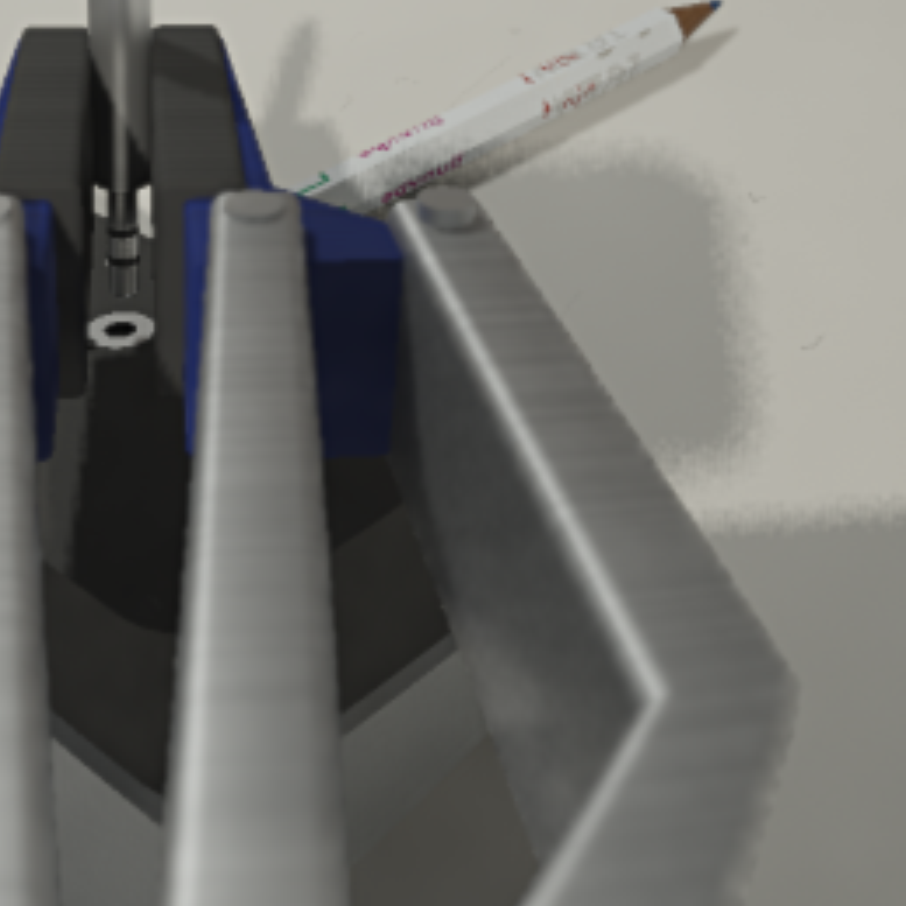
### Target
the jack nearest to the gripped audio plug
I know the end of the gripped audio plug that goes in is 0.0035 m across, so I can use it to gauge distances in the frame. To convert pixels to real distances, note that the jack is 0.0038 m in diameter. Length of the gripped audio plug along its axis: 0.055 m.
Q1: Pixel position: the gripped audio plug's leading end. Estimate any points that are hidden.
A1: (123, 293)

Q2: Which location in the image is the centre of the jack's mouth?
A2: (120, 330)

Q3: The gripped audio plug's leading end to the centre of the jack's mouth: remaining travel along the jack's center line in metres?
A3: 0.0048 m

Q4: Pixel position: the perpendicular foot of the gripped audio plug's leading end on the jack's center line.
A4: (116, 293)

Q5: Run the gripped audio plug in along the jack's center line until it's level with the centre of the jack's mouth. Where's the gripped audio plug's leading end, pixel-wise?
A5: (127, 330)

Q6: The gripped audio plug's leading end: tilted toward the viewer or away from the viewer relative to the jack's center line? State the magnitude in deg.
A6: 0°

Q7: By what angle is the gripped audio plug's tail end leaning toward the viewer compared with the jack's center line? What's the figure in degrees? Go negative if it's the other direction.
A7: 0

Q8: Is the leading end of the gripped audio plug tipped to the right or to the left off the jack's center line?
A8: Left

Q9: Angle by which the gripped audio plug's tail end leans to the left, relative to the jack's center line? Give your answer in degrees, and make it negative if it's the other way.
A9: -4

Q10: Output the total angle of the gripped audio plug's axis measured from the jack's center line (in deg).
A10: 4
